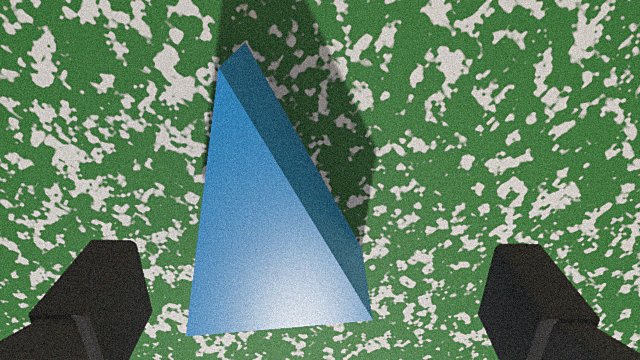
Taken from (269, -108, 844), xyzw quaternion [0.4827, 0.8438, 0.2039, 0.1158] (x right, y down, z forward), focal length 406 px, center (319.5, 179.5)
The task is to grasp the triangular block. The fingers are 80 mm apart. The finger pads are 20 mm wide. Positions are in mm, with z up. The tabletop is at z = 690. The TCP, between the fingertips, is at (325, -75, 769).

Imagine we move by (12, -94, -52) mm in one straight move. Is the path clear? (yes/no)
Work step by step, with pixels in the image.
Path of the gripper's tip: (316, 279) to (34, 71)
Height above the table: 79 mm to 28 mm
After 75 mm, a finger hits the triangular block at (250, 158).
Answer: no

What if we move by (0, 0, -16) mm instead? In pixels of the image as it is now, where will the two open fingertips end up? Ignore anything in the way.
(168, 239) and (464, 242)

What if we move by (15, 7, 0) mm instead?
(152, 327) and (467, 330)

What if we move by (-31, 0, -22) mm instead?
(220, 138) and (535, 142)
